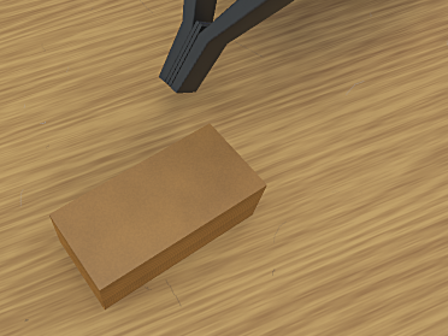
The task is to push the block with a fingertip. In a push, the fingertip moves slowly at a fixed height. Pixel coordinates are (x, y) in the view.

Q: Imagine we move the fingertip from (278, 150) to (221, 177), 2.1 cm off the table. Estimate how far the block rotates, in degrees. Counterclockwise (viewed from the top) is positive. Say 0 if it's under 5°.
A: 0
